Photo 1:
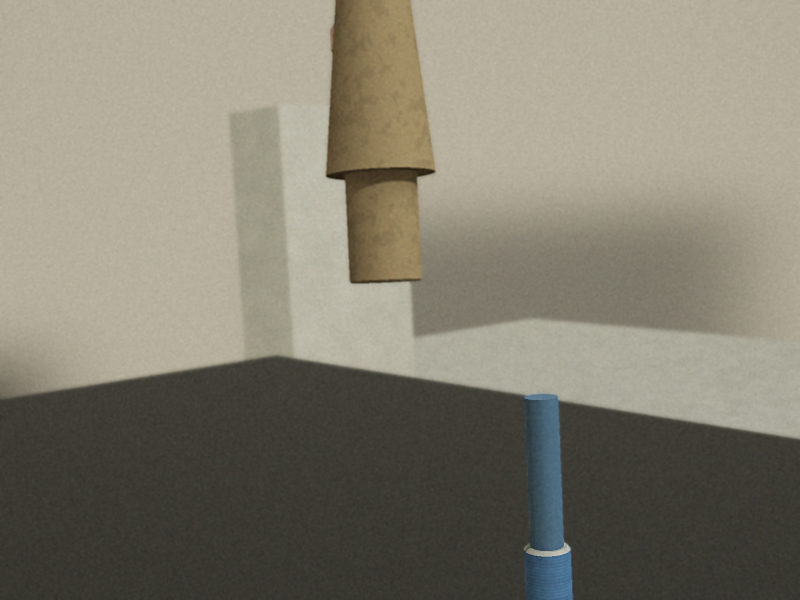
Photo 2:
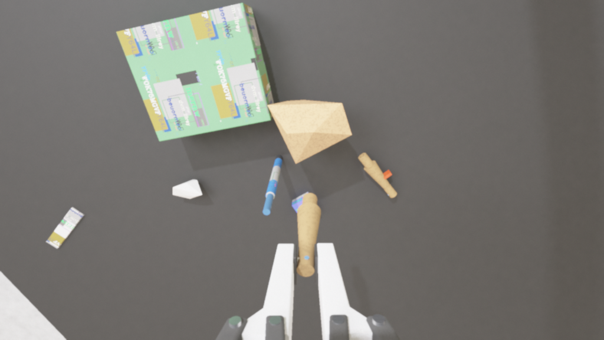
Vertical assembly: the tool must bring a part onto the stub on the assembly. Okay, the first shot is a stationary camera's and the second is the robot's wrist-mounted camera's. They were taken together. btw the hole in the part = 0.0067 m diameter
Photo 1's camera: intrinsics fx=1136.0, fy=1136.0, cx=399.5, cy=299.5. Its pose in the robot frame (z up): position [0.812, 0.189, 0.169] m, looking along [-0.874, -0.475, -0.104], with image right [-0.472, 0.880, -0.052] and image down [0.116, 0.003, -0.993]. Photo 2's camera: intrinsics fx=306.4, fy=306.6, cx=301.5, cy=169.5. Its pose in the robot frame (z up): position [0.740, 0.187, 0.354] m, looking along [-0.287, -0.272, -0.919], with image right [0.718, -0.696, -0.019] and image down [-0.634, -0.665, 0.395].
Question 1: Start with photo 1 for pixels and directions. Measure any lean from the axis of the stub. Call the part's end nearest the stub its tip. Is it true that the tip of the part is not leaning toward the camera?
No
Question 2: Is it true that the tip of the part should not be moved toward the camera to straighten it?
Yes
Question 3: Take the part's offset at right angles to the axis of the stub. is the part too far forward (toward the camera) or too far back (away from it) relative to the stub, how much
too far forward, 38.4 mm
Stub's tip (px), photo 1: [541, 396]
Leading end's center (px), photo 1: [385, 282]
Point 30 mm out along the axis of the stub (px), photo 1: [534, 233]
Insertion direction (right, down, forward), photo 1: [0.05, 0.99, 0.10]
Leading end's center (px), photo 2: [309, 198]
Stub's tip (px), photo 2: [266, 211]
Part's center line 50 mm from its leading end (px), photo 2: [306, 246]
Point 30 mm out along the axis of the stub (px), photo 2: [261, 232]
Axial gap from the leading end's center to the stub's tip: 25.8 mm
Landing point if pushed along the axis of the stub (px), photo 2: [309, 183]
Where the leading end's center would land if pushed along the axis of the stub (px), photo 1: [394, 451]
